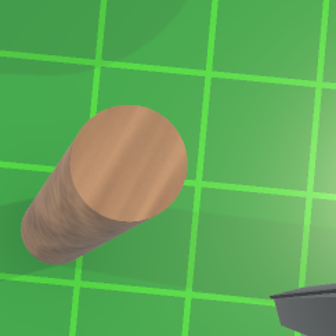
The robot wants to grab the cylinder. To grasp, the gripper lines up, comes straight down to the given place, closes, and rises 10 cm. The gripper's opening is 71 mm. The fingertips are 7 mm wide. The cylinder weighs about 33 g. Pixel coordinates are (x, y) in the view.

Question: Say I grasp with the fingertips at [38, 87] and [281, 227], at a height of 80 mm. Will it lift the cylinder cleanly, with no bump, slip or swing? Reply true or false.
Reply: false
